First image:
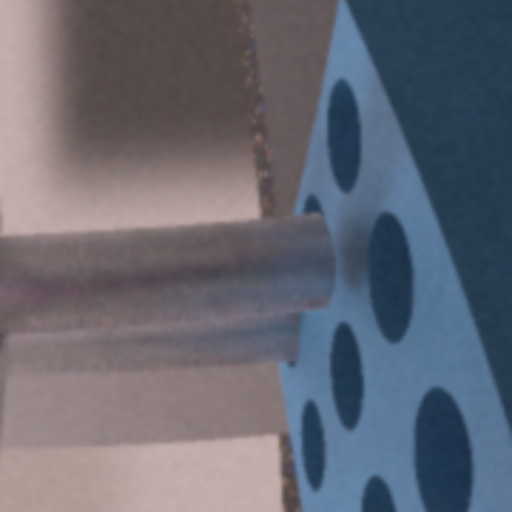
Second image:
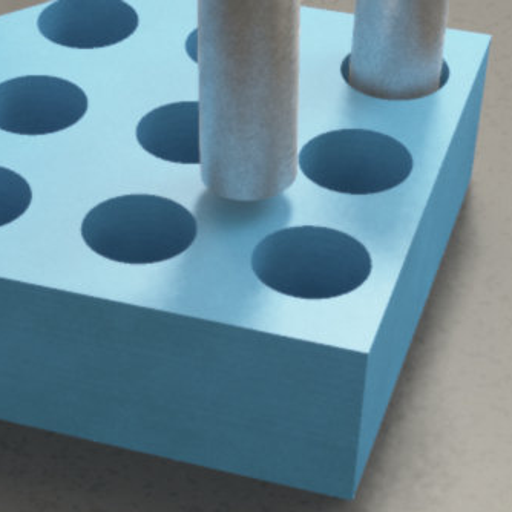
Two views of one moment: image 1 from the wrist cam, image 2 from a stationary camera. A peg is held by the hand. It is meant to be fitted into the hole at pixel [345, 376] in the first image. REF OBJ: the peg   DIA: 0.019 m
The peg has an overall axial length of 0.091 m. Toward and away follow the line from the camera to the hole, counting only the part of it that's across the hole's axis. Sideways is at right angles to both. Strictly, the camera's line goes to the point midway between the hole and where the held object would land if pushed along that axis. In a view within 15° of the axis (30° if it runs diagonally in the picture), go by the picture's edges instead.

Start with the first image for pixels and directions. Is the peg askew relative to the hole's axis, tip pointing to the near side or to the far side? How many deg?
2 degrees to the far side

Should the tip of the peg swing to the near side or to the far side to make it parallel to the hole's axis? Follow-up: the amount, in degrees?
2 degrees to the near side

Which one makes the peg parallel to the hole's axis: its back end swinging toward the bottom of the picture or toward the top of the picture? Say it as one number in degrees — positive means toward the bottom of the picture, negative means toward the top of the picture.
-2

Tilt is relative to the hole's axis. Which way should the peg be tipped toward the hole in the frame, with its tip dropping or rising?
dropping
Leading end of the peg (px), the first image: (320, 261)
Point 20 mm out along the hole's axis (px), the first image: (249, 385)
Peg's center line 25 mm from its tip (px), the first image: (195, 273)
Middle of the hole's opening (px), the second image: (190, 132)
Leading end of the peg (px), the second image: (248, 171)
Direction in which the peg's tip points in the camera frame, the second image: [0.12, 0.74, 0.67]
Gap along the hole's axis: 5.6 mm
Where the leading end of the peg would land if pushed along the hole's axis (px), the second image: (247, 194)
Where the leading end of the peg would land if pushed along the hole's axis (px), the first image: (346, 258)
